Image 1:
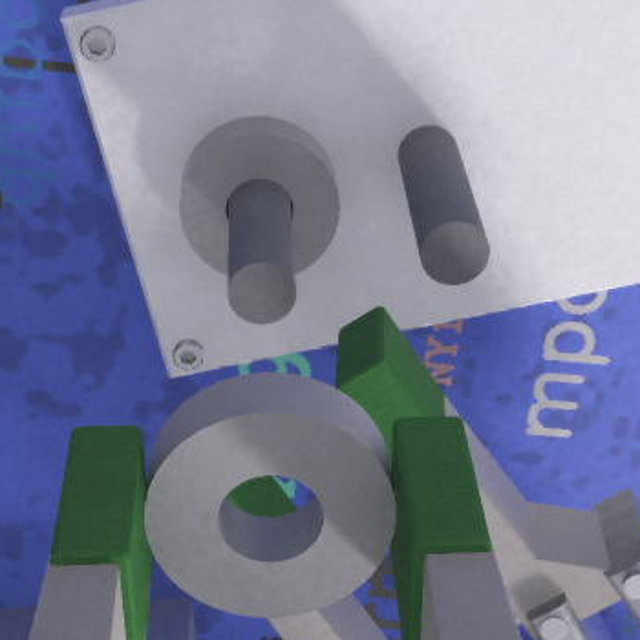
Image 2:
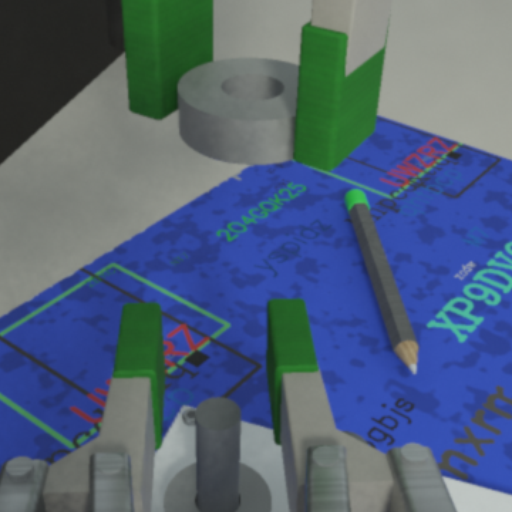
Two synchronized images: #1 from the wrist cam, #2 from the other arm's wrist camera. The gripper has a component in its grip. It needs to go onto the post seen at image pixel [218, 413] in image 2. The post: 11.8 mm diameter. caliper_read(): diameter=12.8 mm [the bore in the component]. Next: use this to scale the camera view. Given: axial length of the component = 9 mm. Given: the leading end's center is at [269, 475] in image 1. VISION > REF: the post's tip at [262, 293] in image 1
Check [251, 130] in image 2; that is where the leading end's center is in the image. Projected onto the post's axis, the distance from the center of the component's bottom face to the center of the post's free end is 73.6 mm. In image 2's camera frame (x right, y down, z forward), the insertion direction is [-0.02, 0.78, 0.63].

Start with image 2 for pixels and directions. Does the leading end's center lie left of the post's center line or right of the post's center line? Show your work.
Leading end at [251, 130], post at [218, 413]
Gap along the axis ≈ 73.6 mm
Pushed straight on, it lands at [244, 385]
Its miss has a component of 25.4 px right
Scale that way ≈ 3.86 px/mm
Offset = 25.4 / 3.86 = 6.6 mm
=> Right
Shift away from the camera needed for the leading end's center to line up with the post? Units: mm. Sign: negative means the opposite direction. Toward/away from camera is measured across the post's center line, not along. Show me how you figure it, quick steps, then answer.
Image 2: leading end at [251, 130], post at [218, 413]
Image 1: leading end at [269, 475], post at [262, 293]
Let g be the gap along the axis, d the offset away from image 2's camera, and s the offset to the right in image 2
s ≈ 6.6 mm
In image 2 it looks 58.6 mm out along the axis: 0.7 g + 0.72 d - 0.02 s = 58.6
In image 1 it looks 22.7 mm out along the axis: 0.46 g - 0.76 d - 0.46 s = 22.7
Solving: g = 73.2 mm, d = 10.4 mm
=> -10.4
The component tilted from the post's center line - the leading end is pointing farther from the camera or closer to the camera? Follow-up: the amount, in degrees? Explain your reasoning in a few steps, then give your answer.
Leading end at [251, 130]
10 mm back along its center line: [253, 84]
If it were straight, that would be at [253, 84]
The difference has a component of 0.0 px farther from the camera
At about 2.06 px/mm, that's 0.0 / 2.06 = 0.0 mm
Its back end leans asin(0.0 / 10) = 0° that way
=> 0°
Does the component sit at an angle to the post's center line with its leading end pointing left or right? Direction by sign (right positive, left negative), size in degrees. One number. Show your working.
Leading end at [251, 130]
10 mm back along its center line: [253, 84]
If it were straight, that would be at [253, 84]
The difference has a component of 0.0 px right
At about 4.98 px/mm, that's 0.0 / 4.98 = 0.0 mm
Its back end leans asin(0.0 / 10) = 0° that way
=> 0
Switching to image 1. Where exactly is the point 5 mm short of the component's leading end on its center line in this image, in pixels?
[270, 498]
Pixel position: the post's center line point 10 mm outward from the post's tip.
[262, 321]
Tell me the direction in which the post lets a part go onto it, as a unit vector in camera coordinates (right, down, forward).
[-0.04, -0.54, 0.84]
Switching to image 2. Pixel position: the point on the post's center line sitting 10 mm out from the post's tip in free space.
[218, 384]
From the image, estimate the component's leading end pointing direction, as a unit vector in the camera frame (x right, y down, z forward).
[-0.02, 0.78, 0.63]
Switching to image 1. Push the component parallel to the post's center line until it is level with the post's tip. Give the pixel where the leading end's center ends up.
[262, 227]
